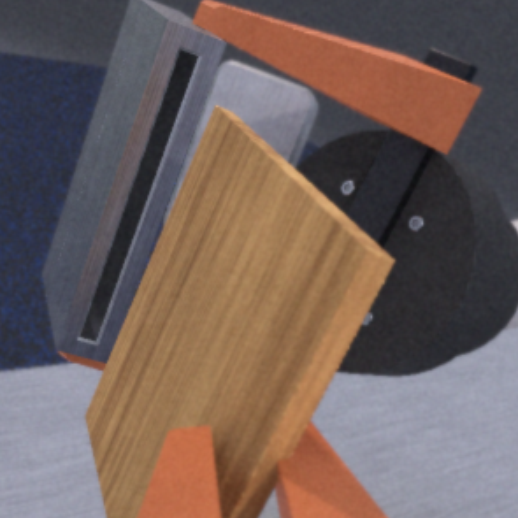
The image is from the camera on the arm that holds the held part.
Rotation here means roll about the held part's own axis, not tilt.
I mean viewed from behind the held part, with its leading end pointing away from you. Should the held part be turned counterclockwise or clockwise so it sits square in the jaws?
Counterclockwise
